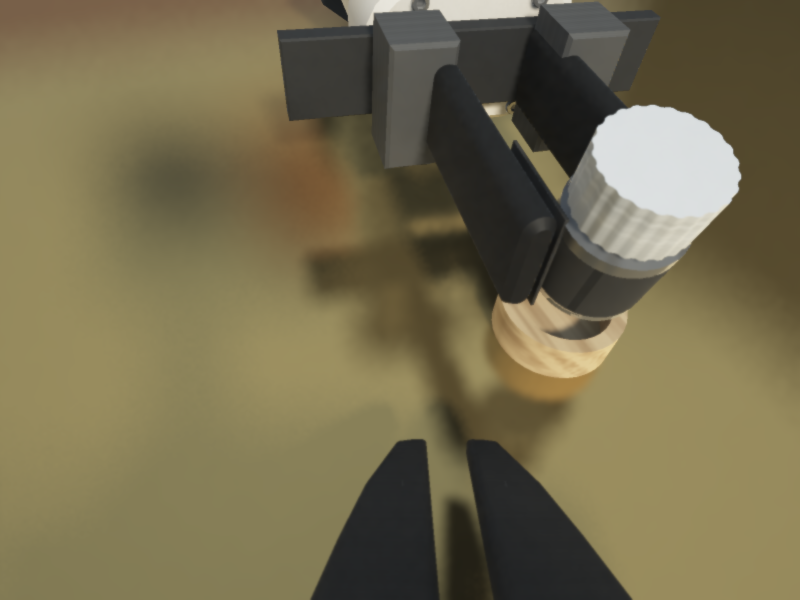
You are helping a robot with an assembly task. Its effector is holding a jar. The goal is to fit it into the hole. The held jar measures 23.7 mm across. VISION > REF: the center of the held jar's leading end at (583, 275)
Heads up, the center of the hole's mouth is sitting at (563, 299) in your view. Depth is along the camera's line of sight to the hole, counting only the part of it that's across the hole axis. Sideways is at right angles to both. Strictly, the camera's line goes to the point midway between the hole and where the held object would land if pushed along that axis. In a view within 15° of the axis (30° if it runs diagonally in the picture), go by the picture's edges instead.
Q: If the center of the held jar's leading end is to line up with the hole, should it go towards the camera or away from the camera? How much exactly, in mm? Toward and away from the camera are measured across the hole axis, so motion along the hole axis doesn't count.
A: Away, 9.2 mm

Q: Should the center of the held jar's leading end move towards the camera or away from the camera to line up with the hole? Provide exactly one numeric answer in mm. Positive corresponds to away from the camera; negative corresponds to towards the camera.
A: +9.2

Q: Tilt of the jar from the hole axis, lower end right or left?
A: Left

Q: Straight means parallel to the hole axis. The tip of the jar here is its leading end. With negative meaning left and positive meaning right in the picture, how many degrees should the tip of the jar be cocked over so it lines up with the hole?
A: 4.6°

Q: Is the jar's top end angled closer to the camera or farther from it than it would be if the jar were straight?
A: It's angled closer to the camera.

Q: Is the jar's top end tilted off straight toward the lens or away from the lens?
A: Toward the lens, 11.0 degrees.
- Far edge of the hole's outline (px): (578, 269)
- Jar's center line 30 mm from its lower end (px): (646, 185)
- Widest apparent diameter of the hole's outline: 102 px
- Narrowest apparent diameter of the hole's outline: 71 px
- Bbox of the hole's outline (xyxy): [515, 263, 612, 340]
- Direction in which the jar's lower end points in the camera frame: [-0.03, 0.45, 0.89]
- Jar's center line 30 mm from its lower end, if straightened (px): (641, 159)
